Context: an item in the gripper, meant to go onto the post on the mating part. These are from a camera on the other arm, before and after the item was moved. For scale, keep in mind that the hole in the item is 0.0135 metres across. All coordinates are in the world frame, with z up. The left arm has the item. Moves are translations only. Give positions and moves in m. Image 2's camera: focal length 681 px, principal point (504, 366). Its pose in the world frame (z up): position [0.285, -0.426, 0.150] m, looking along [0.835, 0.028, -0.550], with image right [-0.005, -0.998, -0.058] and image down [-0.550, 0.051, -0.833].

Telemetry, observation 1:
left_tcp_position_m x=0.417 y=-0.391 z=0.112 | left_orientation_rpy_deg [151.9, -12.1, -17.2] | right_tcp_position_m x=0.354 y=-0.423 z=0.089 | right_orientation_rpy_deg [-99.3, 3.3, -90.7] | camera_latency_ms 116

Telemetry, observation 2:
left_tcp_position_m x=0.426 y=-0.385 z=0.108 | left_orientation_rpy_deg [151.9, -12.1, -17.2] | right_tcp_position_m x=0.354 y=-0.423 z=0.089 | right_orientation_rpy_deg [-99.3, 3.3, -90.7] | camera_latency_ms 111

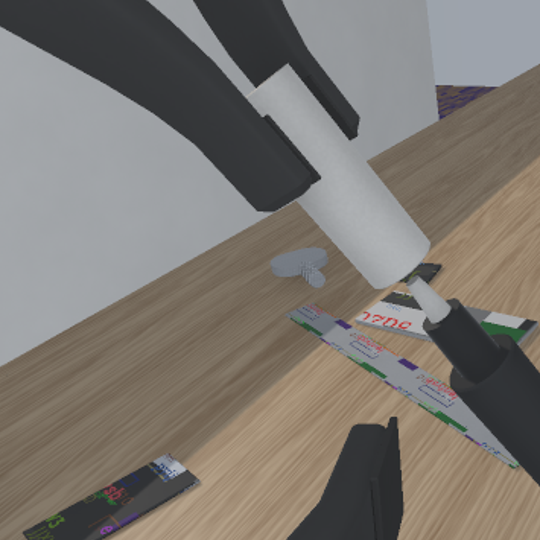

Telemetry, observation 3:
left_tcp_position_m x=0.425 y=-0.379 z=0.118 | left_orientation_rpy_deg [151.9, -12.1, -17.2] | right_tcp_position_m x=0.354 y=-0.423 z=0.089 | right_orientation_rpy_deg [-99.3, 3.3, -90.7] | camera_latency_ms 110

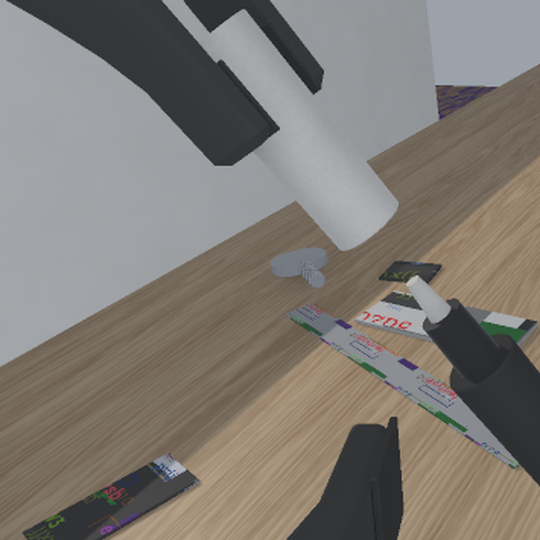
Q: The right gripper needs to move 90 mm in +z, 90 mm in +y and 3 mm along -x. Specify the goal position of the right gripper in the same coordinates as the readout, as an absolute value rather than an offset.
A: x=0.351 y=-0.333 z=0.179
